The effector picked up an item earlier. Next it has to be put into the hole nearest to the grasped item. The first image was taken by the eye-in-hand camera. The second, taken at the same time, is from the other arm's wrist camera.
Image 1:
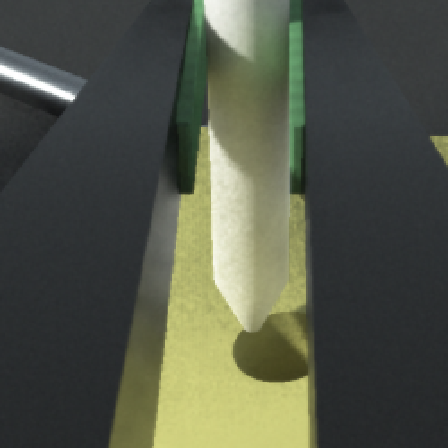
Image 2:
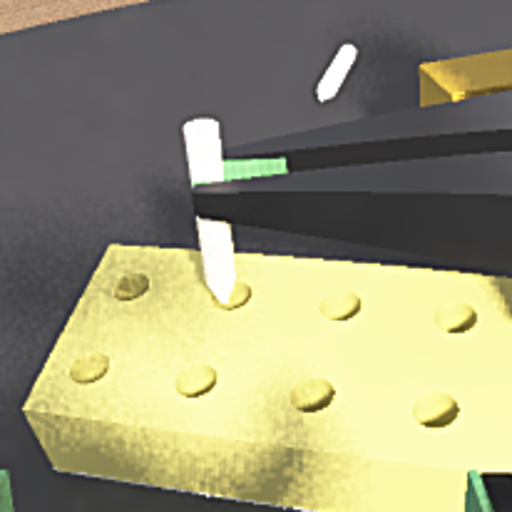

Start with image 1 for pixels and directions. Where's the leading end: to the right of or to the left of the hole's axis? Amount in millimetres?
Left, 3.1 mm
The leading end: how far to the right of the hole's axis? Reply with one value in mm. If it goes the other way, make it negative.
-3.1
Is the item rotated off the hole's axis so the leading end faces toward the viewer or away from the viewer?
Away
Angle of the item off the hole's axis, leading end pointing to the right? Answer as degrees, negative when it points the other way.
-6
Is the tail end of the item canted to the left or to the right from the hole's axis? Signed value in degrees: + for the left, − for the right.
-6
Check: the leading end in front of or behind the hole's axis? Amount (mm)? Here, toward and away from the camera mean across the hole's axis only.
Behind, 2.2 mm
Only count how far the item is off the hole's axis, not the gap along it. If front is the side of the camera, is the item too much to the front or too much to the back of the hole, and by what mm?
Too much to the back, 2.2 mm.
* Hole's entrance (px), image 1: (282, 345)
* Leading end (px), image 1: (252, 325)
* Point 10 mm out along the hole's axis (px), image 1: (272, 274)
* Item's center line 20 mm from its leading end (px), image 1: (250, 185)
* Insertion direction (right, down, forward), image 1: [0.11, 0.93, 0.36]
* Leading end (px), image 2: (223, 300)
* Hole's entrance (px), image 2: (231, 295)
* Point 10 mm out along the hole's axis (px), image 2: (225, 270)
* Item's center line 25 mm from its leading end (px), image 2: (213, 227)
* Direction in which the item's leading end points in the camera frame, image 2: [0.07, 0.70, 0.71]
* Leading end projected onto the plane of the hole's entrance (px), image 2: (224, 304)
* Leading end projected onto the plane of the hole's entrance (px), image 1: (254, 337)
